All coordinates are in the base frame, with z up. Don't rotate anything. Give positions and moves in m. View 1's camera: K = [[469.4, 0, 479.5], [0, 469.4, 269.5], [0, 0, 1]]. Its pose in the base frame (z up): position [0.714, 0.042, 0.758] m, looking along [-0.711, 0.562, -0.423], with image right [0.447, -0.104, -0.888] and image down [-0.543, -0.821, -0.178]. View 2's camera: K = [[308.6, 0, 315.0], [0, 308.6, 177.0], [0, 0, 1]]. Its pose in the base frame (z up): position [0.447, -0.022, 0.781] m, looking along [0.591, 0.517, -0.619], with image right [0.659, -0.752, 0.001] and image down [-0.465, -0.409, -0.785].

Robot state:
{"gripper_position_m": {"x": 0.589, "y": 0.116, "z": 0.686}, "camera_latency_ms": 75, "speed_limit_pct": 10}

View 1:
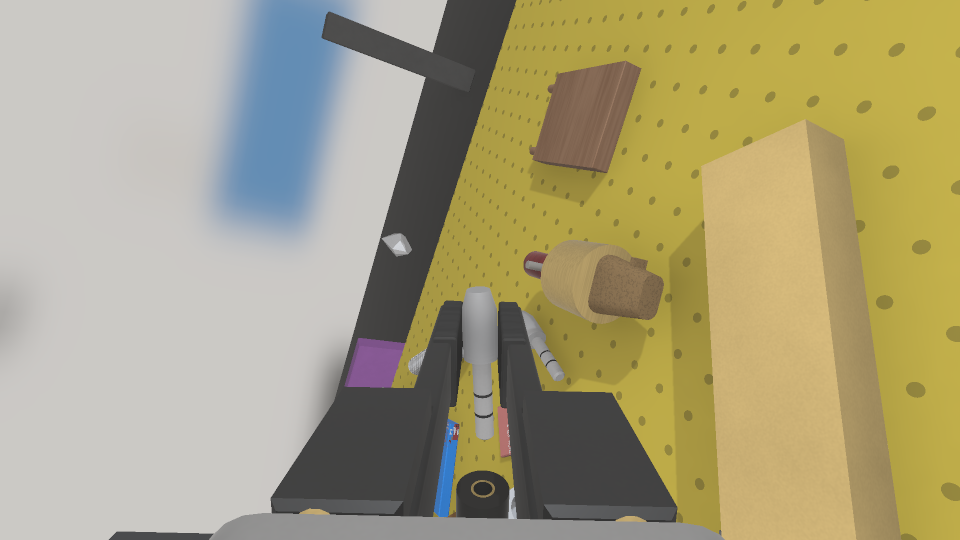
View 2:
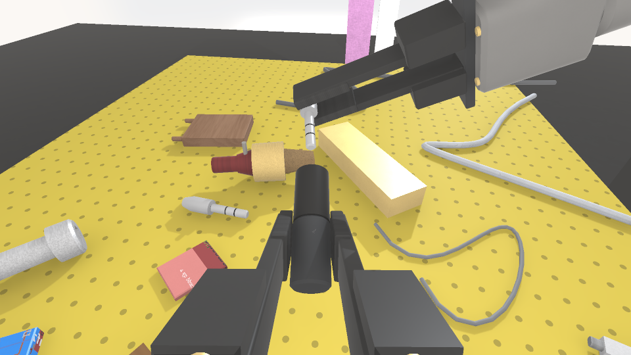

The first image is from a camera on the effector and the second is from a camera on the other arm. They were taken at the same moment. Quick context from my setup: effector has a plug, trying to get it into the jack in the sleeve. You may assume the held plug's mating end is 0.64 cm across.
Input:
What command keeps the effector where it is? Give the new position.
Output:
{"x": 0.589, "y": 0.116, "z": 0.686}
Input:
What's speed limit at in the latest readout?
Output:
10%
